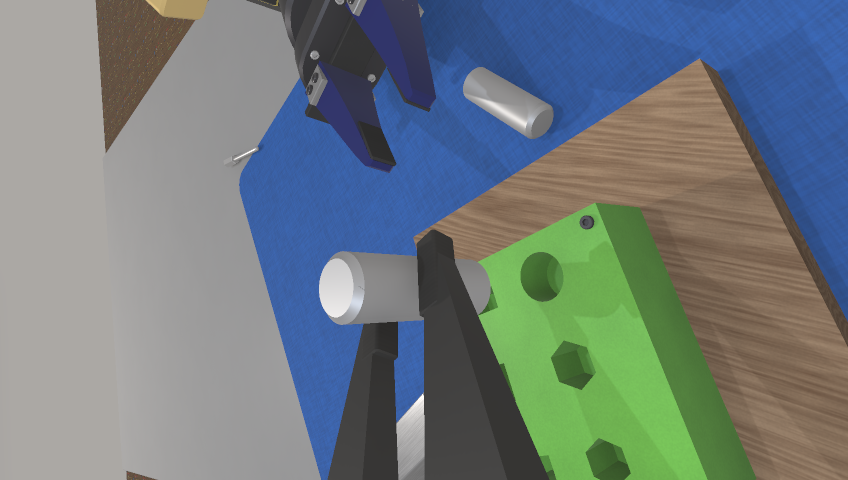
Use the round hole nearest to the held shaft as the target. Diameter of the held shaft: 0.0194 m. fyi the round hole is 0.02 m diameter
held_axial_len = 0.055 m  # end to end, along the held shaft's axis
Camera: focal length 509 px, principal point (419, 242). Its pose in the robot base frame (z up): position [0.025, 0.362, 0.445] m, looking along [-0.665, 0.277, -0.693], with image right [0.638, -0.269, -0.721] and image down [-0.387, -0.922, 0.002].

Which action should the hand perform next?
Tilt the held shaft's rear end 4° down in the image, pivoting on its tip. Shift the held shaft 1.8 mm up in the image and 1.0 mm farther from the camera. Then slide it straight in.
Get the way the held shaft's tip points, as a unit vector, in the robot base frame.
[-0.04, -0.06, -1.00]
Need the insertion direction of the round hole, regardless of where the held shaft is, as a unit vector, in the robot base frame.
[0.00, 0.00, -1.00]
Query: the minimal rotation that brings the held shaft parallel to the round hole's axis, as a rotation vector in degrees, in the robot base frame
[3, -2, 0]
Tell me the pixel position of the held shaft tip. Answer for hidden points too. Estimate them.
(471, 288)
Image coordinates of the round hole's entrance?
(541, 276)
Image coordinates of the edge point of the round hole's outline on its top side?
(538, 252)
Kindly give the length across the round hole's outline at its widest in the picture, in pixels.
50
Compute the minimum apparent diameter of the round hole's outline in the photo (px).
43
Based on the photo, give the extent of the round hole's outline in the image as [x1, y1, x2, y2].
[520, 251, 563, 301]
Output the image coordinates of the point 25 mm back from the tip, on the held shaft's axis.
(418, 288)
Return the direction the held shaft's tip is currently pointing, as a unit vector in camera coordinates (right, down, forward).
[0.71, 0.07, 0.70]
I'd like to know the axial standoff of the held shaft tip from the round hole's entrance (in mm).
44.3
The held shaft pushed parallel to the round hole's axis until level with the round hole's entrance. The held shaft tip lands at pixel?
(543, 281)
